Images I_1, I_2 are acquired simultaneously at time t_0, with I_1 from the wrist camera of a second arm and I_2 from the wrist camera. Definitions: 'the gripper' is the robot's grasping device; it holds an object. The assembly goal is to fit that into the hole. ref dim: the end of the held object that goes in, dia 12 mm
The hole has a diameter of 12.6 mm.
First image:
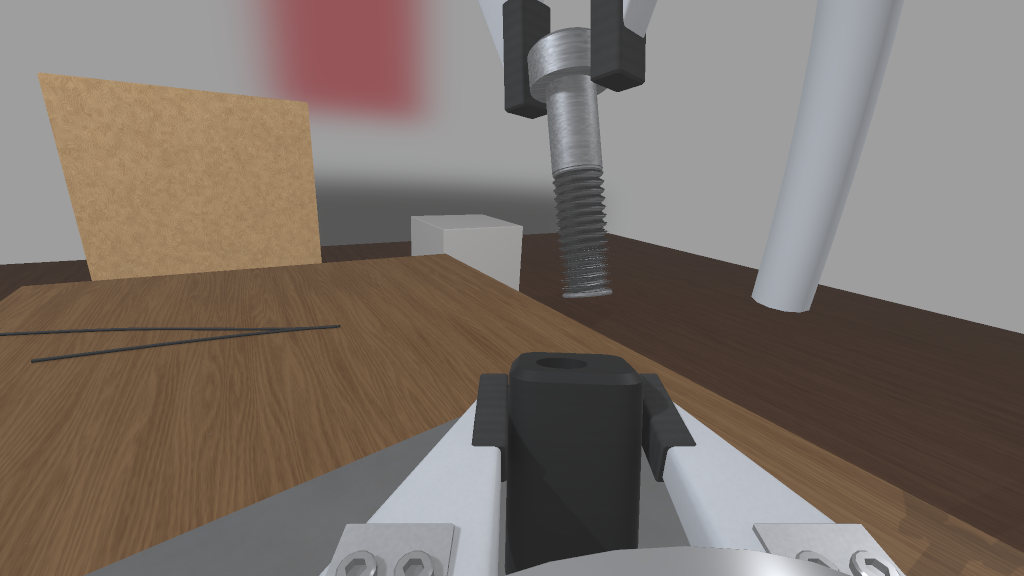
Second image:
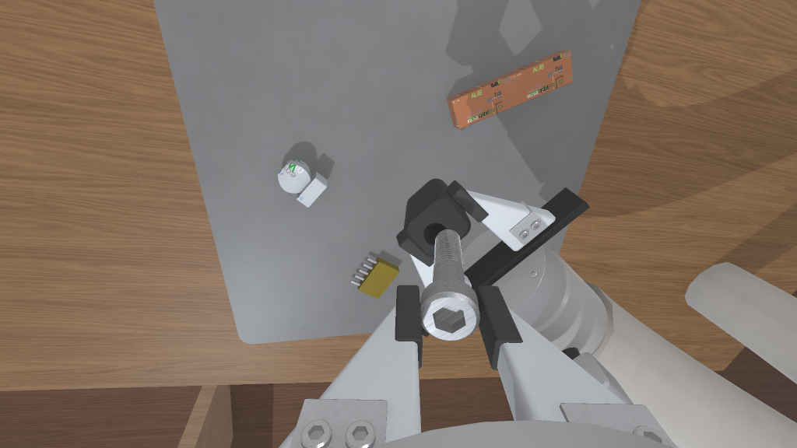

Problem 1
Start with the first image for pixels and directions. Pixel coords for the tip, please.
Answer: [587, 295]
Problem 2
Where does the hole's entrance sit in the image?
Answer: [561, 362]
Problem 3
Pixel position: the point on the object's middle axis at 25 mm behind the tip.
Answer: [578, 188]
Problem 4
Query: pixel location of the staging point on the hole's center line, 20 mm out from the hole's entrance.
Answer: [563, 279]
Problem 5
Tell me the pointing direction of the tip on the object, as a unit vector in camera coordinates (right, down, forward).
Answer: [0.09, 1.00, 0.03]
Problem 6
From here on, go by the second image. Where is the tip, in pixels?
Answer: [447, 240]
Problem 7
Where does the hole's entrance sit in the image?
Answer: [435, 234]
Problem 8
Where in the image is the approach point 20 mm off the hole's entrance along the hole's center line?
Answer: [438, 249]
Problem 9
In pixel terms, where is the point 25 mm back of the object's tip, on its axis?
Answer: [448, 267]
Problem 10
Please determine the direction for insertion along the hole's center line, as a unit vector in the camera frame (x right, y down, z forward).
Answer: [0.05, -0.32, 0.95]
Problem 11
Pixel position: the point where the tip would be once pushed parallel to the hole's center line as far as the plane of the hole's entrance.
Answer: [445, 229]
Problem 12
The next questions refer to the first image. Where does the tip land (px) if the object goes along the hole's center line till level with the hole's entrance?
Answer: [585, 364]
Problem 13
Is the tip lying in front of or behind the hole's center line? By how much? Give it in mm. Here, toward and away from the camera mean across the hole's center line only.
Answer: 0.5 mm in front
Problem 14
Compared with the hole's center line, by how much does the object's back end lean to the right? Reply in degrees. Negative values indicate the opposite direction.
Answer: -6
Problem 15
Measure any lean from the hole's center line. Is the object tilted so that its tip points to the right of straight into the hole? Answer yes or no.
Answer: yes
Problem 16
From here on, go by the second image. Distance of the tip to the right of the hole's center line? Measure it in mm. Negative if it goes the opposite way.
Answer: 5.3
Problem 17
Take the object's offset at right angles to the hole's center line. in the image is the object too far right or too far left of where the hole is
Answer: too far right
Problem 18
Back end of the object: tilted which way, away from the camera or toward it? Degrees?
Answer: Away from the camera, 3°
